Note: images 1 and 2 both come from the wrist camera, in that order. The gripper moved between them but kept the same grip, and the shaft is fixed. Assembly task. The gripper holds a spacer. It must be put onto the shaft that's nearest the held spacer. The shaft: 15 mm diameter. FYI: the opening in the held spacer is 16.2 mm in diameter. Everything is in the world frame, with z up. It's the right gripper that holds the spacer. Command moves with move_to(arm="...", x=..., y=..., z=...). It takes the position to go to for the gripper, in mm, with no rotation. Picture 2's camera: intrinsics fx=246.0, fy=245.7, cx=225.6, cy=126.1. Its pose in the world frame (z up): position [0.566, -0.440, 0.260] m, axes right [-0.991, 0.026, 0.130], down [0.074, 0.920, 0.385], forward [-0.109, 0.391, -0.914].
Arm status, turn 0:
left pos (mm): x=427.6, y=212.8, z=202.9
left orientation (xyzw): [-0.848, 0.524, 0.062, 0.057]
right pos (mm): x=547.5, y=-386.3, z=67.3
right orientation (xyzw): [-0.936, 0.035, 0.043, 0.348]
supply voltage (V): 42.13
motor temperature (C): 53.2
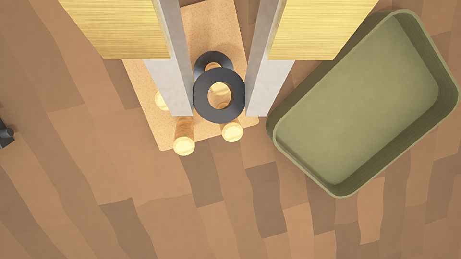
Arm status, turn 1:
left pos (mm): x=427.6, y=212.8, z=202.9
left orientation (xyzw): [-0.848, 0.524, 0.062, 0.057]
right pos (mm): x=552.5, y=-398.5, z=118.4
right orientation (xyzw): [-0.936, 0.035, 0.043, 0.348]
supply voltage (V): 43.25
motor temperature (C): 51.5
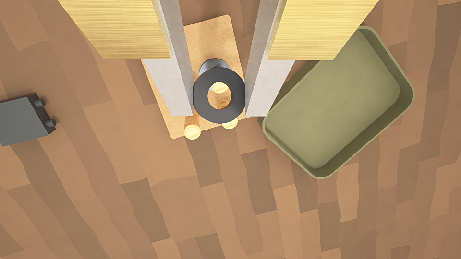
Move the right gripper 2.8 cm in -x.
move_to(arm="right", x=524.5, y=-398.5, z=118.4)
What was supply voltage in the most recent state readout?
43.25 V
